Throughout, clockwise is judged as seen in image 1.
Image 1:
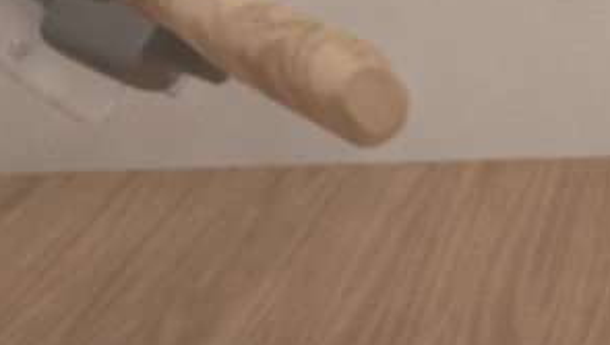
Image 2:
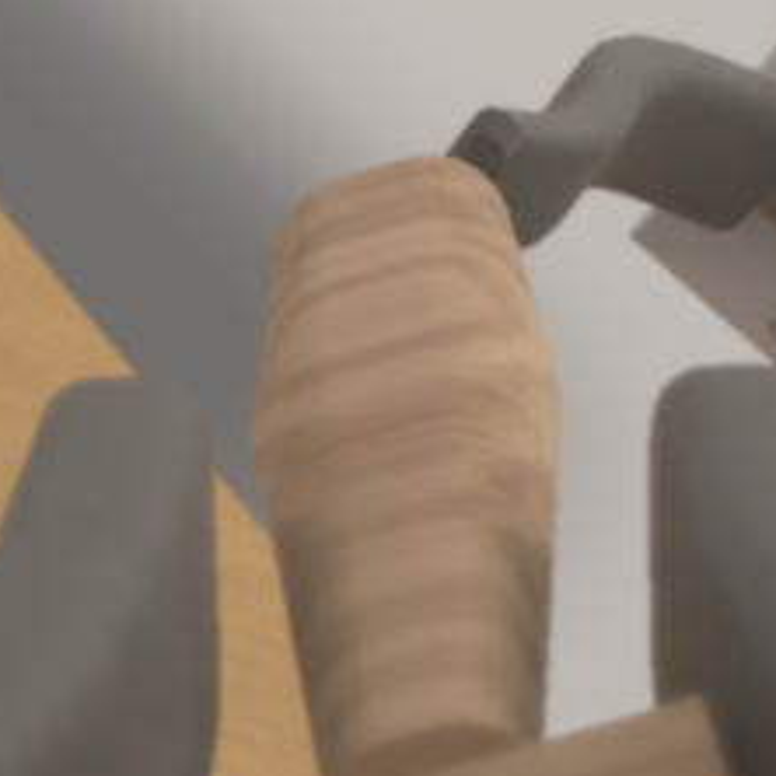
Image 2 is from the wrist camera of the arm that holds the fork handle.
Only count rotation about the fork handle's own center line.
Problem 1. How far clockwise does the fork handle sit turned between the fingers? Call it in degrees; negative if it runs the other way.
15
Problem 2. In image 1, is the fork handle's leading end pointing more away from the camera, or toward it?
Toward
